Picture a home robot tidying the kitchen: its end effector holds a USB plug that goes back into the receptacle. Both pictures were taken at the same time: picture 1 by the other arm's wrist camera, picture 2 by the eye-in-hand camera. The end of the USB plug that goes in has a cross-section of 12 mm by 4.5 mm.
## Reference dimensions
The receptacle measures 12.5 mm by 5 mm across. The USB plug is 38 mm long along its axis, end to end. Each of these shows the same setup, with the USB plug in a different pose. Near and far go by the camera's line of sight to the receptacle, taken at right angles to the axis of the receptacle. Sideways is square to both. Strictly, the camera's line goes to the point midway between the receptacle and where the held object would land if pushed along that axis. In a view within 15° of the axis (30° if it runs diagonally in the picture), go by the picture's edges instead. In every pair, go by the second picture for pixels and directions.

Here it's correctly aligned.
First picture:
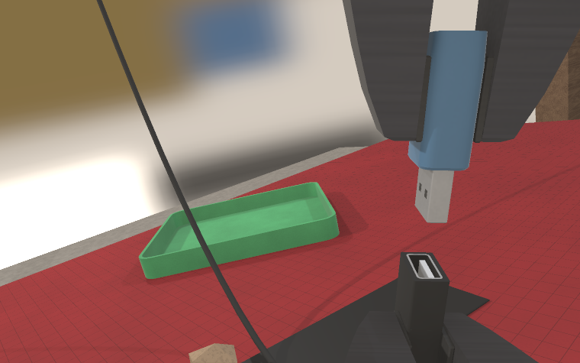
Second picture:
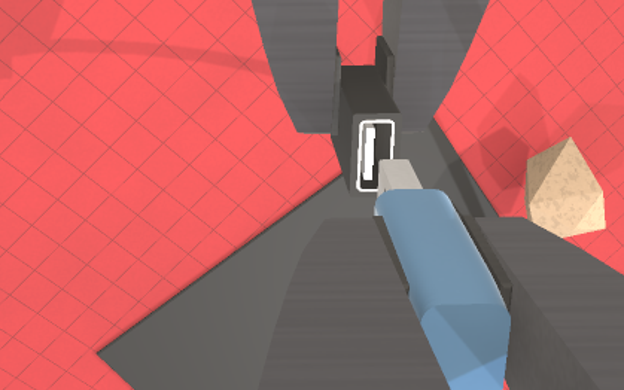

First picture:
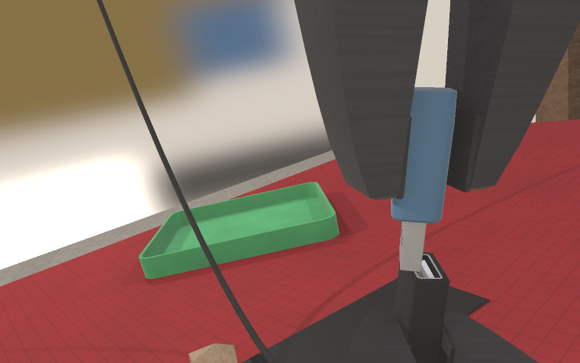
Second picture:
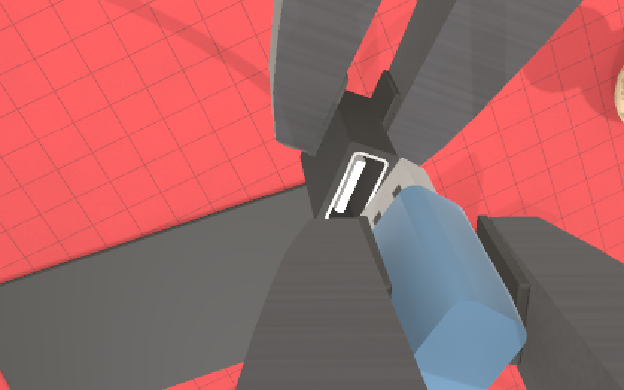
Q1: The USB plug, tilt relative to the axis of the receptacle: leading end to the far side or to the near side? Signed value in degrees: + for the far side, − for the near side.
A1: 0
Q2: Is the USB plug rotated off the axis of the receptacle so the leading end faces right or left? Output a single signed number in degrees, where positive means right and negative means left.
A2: 0
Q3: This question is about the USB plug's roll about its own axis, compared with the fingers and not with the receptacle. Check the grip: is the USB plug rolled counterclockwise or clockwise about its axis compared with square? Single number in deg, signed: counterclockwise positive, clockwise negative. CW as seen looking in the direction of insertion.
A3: -30
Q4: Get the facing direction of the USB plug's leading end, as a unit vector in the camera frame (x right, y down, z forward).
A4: [0.01, -0.32, 0.95]
